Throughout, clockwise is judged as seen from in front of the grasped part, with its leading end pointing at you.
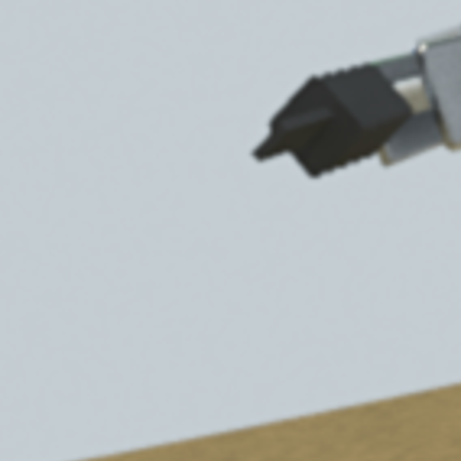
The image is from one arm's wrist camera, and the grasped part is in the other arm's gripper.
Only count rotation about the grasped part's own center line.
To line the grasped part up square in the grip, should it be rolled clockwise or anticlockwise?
Clockwise
